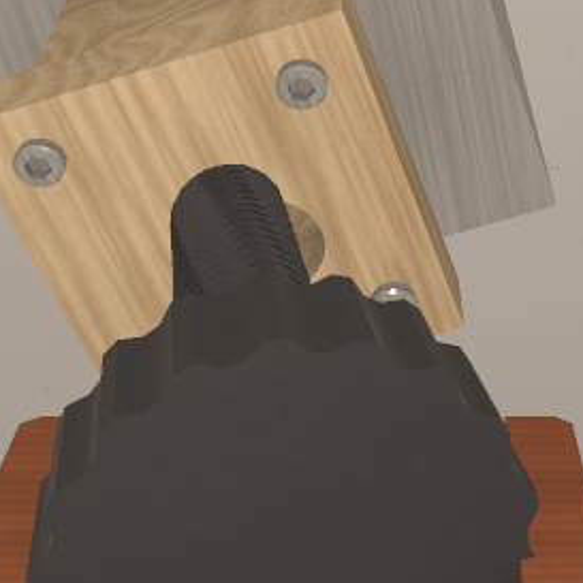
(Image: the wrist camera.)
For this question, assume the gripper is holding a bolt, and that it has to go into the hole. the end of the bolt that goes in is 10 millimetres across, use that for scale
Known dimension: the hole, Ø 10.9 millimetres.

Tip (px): x=228, y=217
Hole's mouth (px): x=266, y=247
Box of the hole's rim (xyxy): [207, 199, 325, 293]
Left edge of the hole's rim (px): x=207, y=241
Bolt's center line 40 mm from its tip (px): x=275, y=477
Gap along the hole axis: 6.6 mm
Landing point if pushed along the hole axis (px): x=234, y=172
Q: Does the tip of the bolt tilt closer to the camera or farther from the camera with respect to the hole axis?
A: Farther
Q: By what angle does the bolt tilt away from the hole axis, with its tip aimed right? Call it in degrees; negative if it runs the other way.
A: -7
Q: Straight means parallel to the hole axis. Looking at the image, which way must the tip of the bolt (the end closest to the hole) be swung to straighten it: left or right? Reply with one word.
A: right
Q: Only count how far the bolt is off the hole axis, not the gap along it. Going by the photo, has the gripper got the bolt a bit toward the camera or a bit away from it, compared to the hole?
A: A bit toward the camera, 8.0 mm.
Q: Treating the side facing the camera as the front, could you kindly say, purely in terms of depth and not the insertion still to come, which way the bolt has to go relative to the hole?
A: Toward the back
